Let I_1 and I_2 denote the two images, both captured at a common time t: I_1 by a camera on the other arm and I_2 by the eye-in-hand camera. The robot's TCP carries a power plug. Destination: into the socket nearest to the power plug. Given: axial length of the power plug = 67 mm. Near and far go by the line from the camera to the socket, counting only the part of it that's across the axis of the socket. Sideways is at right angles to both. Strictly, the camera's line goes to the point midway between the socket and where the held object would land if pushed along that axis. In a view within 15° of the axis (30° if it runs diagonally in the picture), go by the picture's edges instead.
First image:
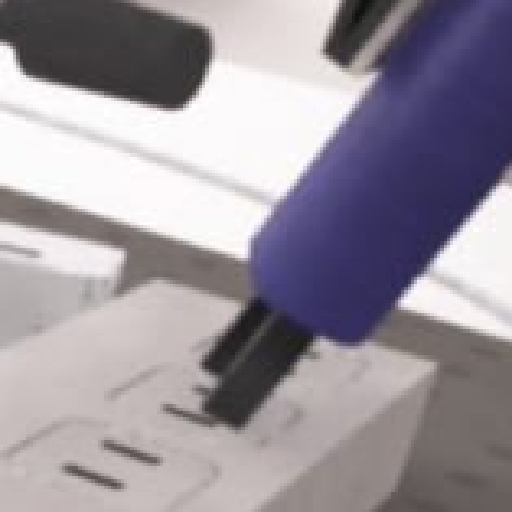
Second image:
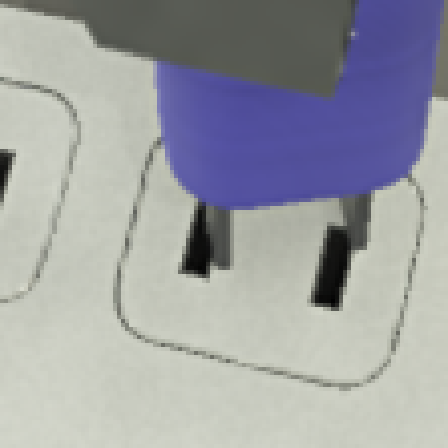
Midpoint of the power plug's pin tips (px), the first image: (217, 397)
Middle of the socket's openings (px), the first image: (205, 406)
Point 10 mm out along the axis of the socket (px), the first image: (224, 339)
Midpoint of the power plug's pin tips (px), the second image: (285, 233)
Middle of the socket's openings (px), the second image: (268, 251)
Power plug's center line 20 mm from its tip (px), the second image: (290, 112)
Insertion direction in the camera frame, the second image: [0.15, 0.29, 0.94]
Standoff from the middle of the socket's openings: 2.2 mm
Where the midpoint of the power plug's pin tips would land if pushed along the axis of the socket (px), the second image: (287, 238)
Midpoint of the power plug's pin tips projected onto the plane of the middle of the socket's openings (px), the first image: (213, 412)

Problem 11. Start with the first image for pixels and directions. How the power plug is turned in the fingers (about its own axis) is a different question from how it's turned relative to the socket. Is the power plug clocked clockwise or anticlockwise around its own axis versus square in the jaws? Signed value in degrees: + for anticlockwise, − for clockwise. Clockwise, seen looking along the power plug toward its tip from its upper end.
24.7

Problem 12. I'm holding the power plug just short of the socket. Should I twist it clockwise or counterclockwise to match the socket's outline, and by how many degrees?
Clockwise, 24.7 degrees.

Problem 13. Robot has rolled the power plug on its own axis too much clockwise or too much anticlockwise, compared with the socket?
anticlockwise

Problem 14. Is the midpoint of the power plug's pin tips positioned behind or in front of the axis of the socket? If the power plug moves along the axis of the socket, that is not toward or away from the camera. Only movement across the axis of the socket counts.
In front

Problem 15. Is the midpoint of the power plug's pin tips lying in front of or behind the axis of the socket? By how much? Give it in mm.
In front, 1.9 mm

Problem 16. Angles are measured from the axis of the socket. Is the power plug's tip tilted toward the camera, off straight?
No.

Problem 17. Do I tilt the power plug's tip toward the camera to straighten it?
Yes.

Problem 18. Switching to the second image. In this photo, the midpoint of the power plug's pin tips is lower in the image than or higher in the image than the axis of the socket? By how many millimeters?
Higher, 1.3 mm

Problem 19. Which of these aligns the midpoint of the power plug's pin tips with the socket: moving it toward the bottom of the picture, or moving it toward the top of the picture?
Down

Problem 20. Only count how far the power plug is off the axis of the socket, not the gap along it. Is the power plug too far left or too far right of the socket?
right

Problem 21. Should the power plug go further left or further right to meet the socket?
left
